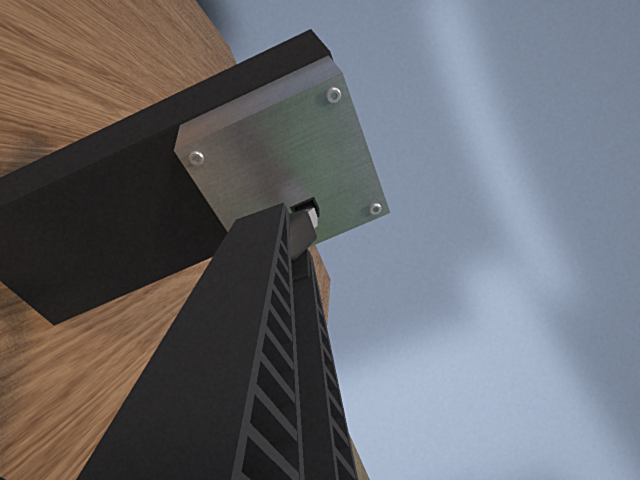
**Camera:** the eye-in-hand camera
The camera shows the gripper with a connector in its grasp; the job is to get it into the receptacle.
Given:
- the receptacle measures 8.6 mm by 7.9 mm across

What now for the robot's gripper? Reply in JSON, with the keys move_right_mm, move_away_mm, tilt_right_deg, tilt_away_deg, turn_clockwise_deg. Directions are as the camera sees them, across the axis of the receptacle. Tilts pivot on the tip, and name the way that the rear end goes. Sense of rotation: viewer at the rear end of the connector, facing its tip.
{"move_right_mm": 0.0, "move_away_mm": 0.0, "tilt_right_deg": 27, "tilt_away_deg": 21, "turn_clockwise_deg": 0}
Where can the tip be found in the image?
(308, 218)
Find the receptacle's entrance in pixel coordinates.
(306, 211)
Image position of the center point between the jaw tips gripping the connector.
(275, 239)
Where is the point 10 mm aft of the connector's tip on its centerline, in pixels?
(298, 226)
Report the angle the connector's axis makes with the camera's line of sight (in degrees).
29
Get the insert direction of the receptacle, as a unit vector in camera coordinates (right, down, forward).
[-0.16, -0.59, 0.79]
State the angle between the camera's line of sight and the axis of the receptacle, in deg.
32
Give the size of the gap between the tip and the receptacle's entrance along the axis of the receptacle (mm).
5.3
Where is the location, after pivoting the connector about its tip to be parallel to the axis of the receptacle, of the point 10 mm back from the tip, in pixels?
(312, 232)
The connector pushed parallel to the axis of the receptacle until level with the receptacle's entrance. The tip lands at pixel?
(306, 211)
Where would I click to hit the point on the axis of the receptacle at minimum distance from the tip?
(308, 218)
